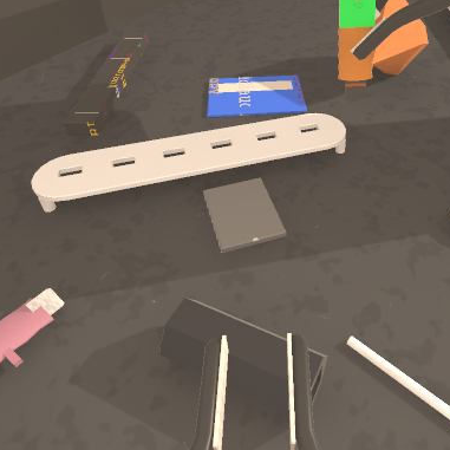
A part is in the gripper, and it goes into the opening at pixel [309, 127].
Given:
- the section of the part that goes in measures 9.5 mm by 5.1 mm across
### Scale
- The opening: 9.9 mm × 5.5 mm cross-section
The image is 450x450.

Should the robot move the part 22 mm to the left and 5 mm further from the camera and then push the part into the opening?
No. Tilt the part's back end 5 deg to the right and 9 deg nearer to the camera, pivoting on its tip. Roll it 20 deg anticlockwise, as seen from its back end. Then make that move, and slide it straight in.
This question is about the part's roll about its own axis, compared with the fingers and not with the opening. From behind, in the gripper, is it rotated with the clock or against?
with
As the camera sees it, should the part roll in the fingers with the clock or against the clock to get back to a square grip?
against the clock
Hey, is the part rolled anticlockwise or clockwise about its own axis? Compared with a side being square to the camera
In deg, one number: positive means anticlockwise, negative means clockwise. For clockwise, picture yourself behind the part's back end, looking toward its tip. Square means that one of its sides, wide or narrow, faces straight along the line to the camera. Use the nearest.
6
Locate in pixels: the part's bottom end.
[354, 97]
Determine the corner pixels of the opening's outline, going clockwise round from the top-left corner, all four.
[298, 126], [315, 123], [319, 129], [301, 132]
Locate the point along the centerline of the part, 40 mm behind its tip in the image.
[356, 9]
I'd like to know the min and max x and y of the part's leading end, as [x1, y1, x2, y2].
[345, 94, 364, 99]
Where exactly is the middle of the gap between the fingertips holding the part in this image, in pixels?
[349, 48]
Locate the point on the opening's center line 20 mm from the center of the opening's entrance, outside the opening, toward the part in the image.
[310, 94]
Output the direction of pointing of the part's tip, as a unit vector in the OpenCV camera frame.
[0.05, 0.87, 0.49]
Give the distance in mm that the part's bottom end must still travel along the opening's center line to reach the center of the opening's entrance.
23 mm
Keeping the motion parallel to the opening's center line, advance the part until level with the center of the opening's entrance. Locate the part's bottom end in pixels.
[350, 136]
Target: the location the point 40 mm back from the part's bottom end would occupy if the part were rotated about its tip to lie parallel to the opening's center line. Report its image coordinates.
[364, 14]
